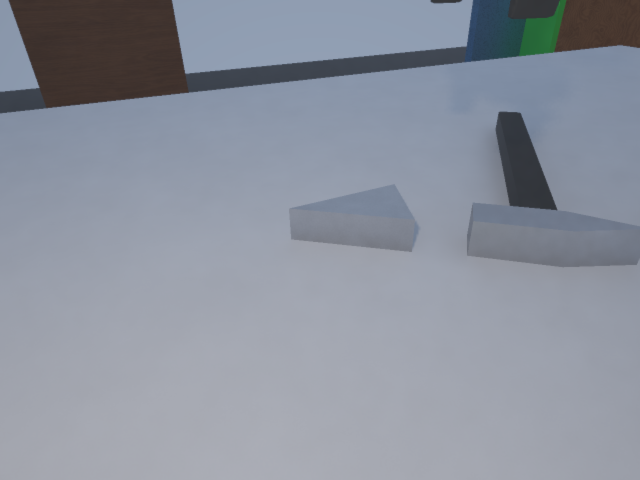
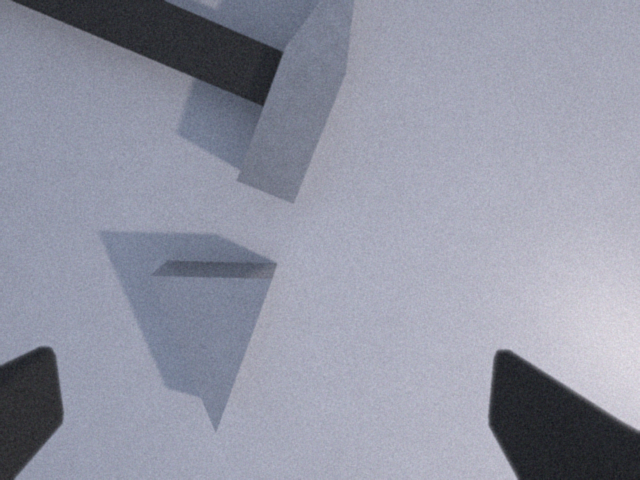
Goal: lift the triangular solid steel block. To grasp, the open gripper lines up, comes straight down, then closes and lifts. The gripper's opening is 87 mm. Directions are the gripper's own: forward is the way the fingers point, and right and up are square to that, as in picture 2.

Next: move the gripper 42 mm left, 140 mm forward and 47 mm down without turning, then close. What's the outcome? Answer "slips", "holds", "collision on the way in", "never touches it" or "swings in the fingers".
holds

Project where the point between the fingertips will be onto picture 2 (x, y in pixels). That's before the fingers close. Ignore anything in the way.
[221, 322]
